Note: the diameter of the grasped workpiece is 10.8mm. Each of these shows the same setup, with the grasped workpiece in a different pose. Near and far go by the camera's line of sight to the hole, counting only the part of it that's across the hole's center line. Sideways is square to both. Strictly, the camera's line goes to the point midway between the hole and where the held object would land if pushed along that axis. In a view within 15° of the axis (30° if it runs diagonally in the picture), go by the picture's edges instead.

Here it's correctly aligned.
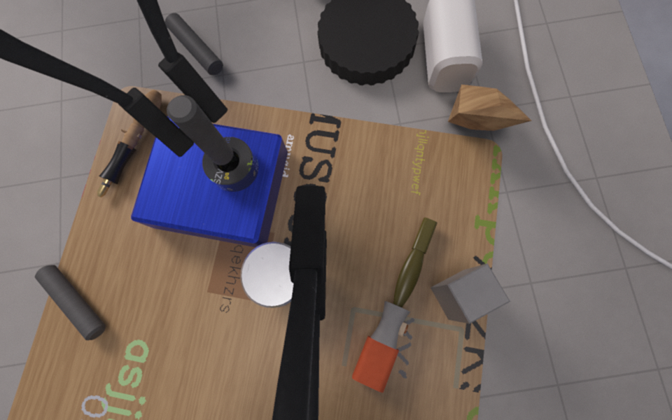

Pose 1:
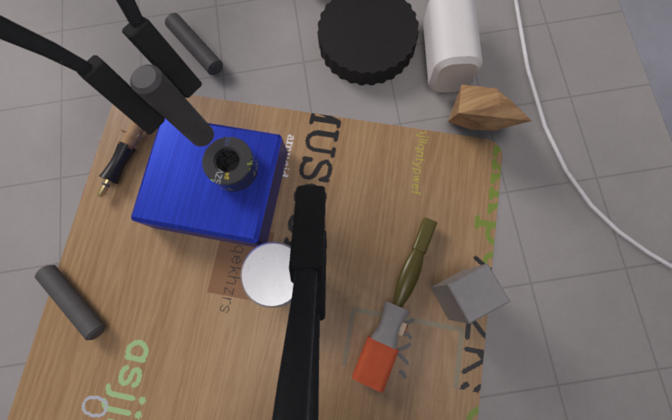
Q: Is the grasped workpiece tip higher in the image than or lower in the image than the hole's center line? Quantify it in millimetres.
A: 3.7 mm higher
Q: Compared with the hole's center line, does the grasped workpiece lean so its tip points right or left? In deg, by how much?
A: 2.5° right

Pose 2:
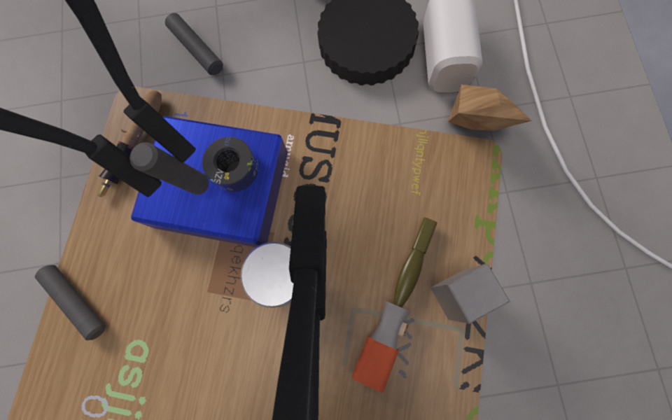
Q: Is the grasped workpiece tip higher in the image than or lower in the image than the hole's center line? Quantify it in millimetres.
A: 12.4 mm lower
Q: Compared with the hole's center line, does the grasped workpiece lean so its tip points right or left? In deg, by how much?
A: 3.6° right

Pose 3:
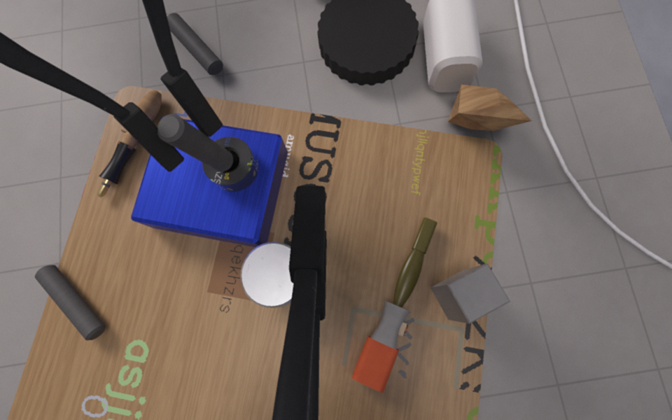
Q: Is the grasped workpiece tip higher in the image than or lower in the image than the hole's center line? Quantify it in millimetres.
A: 1.2 mm lower
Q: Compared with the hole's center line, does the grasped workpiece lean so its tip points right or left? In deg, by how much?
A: 6.0° right

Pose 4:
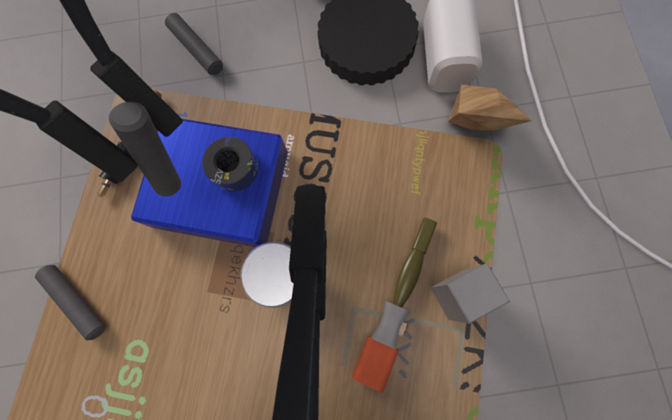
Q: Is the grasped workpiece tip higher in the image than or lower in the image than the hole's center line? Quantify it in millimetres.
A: 21.8 mm lower
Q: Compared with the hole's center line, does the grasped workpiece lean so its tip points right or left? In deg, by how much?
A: 9.8° left

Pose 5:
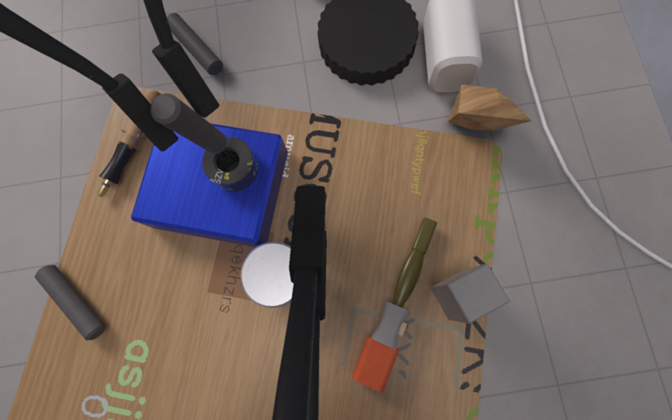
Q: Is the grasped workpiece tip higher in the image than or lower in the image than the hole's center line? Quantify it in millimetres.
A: 3.9 mm higher
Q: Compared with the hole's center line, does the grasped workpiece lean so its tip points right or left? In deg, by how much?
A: 2.3° right

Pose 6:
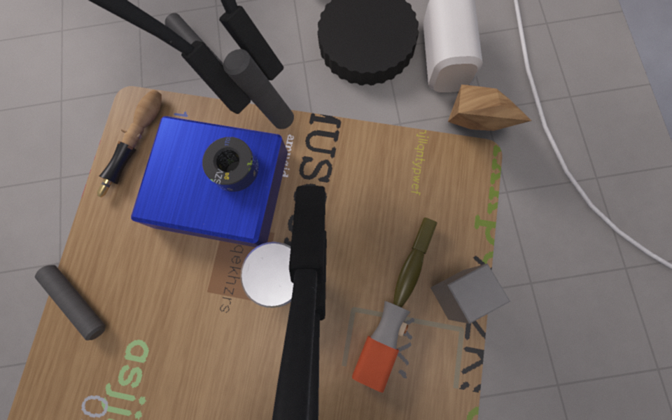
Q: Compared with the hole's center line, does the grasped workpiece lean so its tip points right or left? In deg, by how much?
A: 9.9° right
